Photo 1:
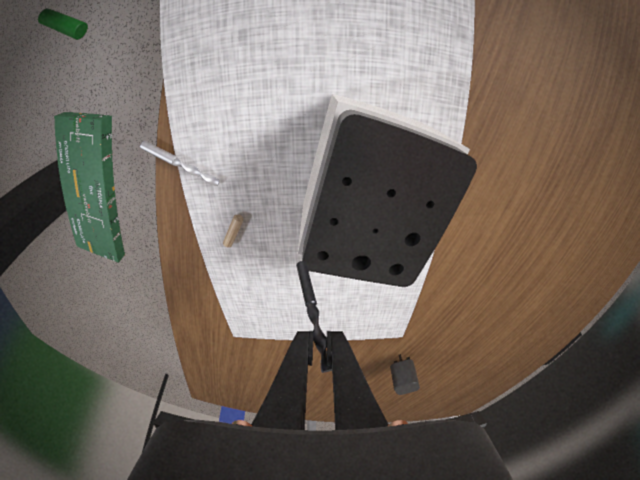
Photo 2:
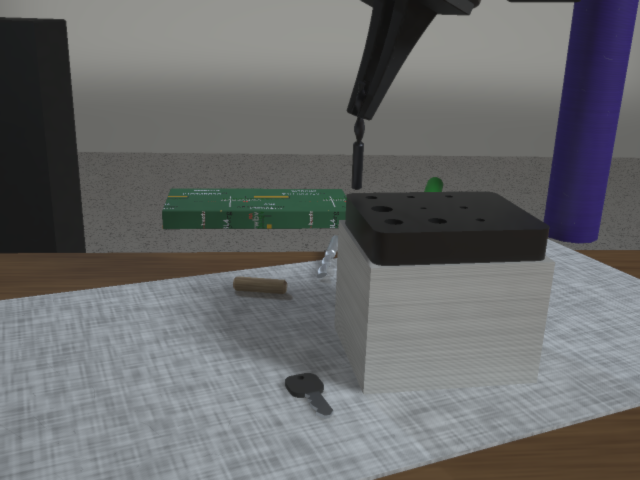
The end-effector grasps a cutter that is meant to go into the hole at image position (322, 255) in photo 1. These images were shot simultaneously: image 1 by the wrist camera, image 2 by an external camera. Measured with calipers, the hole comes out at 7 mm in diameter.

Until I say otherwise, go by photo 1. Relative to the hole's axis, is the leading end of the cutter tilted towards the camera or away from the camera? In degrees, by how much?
6.5° towards

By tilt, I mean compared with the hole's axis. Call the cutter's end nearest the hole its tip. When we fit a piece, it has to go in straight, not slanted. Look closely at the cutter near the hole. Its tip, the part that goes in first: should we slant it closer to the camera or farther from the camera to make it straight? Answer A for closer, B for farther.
B

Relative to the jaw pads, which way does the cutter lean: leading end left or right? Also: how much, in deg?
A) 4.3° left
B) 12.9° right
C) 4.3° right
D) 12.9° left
D

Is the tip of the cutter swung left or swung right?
It's swung left.

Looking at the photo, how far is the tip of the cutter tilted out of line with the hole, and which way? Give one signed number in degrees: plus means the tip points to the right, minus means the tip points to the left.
-13.2°

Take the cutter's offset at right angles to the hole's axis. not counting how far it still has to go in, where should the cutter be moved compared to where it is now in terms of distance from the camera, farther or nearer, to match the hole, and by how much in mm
nearer, 4.1 mm
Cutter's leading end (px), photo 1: [301, 263]
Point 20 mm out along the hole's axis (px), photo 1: [323, 280]
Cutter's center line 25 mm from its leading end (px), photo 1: [310, 299]
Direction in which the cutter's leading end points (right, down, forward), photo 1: [-0.22, -0.66, 0.72]
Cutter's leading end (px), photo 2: [356, 187]
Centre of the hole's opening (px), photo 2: [371, 197]
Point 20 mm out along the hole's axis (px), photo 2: [373, 163]
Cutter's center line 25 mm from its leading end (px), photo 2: [358, 148]
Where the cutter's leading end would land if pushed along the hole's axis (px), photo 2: [356, 192]
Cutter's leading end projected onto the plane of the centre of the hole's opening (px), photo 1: [301, 260]

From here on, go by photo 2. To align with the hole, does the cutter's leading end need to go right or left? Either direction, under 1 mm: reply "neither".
Right
